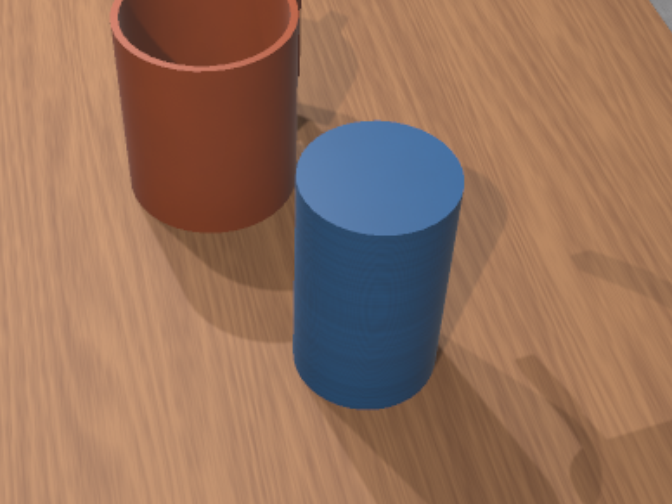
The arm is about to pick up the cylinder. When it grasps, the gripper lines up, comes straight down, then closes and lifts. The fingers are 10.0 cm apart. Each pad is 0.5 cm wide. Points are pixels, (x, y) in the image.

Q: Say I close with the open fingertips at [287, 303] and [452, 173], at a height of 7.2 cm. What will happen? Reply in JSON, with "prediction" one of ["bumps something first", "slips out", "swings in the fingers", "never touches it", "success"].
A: {"prediction": "success"}
